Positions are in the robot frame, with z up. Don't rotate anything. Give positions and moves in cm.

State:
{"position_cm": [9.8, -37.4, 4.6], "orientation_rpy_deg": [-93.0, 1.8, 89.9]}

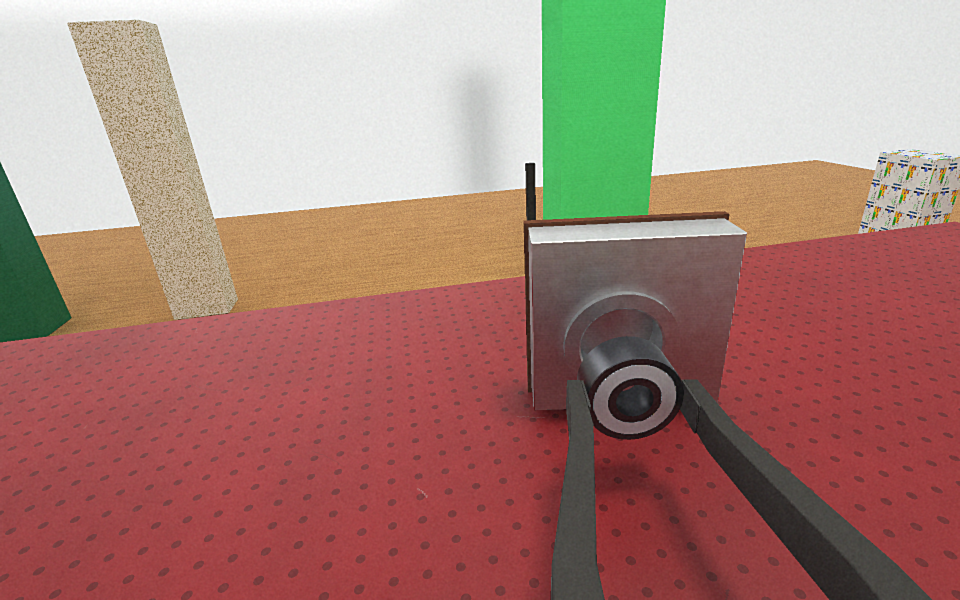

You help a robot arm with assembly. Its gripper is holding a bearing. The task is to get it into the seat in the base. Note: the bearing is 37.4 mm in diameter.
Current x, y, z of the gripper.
[9.8, -37.4, 4.6]
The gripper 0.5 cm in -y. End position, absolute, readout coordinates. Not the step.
[9.8, -37.9, 4.6]
